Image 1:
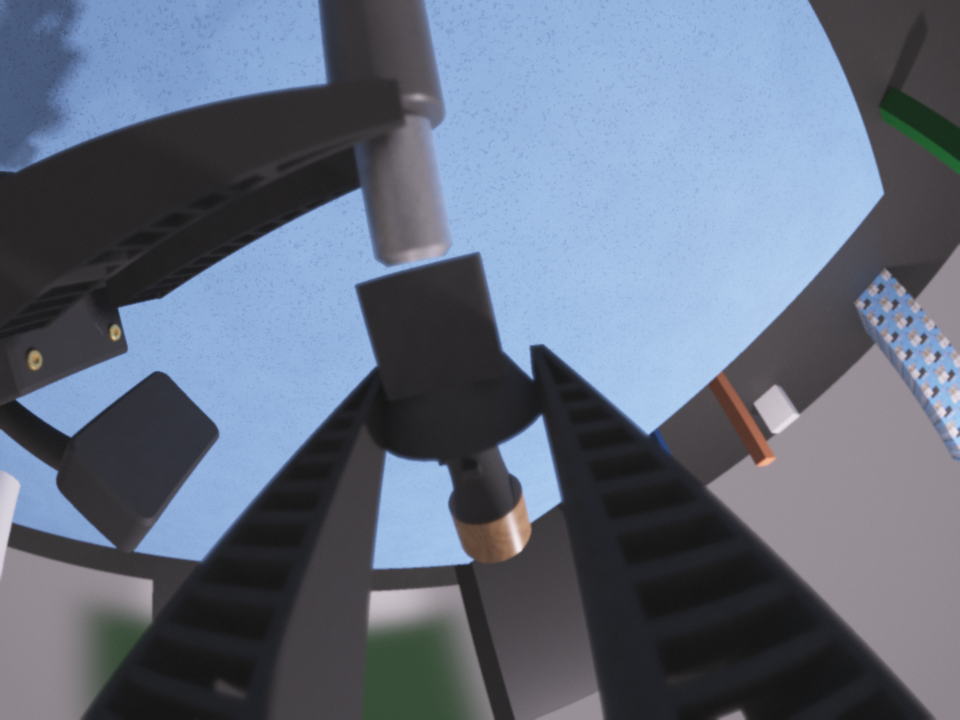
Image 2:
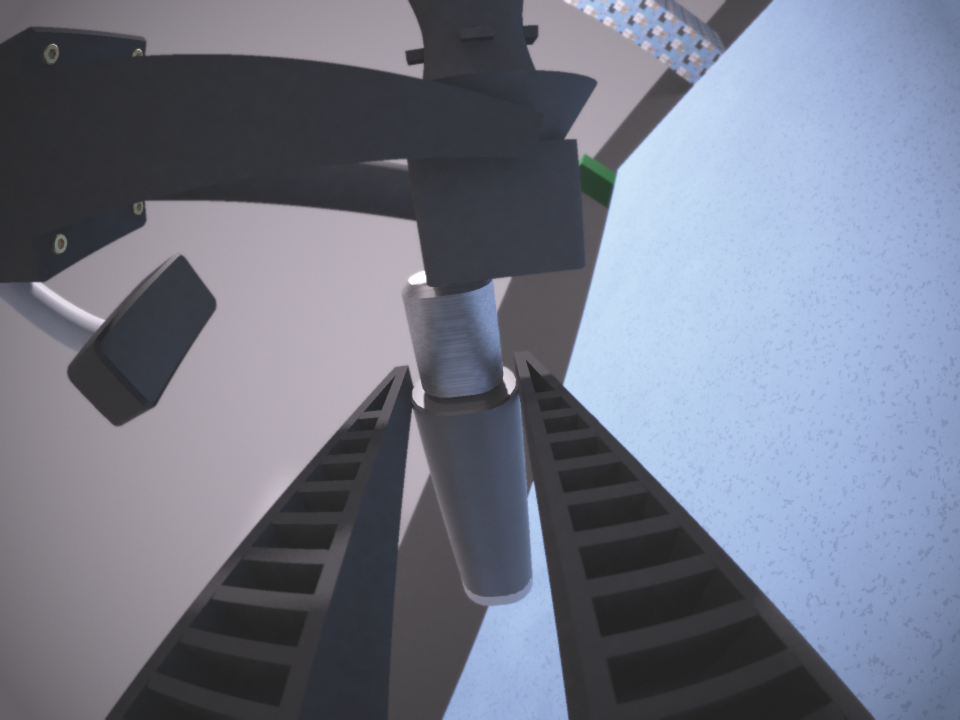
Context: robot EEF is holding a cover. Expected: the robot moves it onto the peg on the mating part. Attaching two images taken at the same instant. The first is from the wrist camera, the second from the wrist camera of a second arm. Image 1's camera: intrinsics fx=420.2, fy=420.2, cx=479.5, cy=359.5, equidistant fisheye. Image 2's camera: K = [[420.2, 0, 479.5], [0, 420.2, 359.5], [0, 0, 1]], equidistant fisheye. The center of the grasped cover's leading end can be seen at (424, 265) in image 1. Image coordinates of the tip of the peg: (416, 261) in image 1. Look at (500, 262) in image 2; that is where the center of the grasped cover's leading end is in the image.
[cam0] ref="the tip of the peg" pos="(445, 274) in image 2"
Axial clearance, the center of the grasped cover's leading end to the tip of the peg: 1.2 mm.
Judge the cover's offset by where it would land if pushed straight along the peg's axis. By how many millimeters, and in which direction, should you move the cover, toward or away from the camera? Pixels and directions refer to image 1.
12.1 mm toward the camera
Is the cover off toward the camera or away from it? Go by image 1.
away
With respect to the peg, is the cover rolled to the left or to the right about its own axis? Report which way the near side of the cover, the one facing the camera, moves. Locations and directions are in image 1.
left
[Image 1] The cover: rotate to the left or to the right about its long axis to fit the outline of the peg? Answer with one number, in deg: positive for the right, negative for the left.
2
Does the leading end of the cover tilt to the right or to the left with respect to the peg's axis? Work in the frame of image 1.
left
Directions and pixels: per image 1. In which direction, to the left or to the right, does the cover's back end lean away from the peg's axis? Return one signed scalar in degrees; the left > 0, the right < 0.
-3
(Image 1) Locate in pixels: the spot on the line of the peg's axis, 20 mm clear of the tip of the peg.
(436, 358)
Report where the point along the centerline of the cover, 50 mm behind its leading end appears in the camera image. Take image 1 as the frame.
(475, 461)
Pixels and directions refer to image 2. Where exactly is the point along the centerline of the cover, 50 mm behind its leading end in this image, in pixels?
(472, 31)
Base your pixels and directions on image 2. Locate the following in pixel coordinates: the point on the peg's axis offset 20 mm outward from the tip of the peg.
(430, 183)
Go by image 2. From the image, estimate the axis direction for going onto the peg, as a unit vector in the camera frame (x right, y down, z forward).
[0.12, 0.86, 0.49]
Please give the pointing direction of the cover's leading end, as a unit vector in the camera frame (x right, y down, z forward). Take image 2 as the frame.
[0.12, 0.89, 0.45]
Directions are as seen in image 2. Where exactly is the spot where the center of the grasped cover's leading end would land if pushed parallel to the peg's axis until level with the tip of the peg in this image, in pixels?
(501, 267)
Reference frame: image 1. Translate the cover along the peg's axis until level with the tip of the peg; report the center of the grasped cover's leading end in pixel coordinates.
(423, 259)
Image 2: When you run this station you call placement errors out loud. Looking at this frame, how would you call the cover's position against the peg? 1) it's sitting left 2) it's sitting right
2
